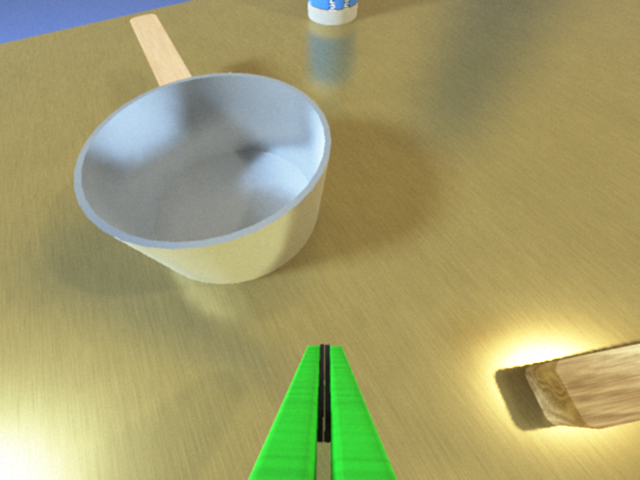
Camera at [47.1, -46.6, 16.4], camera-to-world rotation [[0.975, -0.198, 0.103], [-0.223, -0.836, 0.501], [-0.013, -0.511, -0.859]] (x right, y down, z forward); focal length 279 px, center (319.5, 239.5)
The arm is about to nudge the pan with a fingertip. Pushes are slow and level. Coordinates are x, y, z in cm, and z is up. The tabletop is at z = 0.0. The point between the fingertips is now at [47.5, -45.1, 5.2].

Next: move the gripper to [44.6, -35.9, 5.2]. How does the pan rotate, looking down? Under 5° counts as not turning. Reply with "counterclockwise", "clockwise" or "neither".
neither
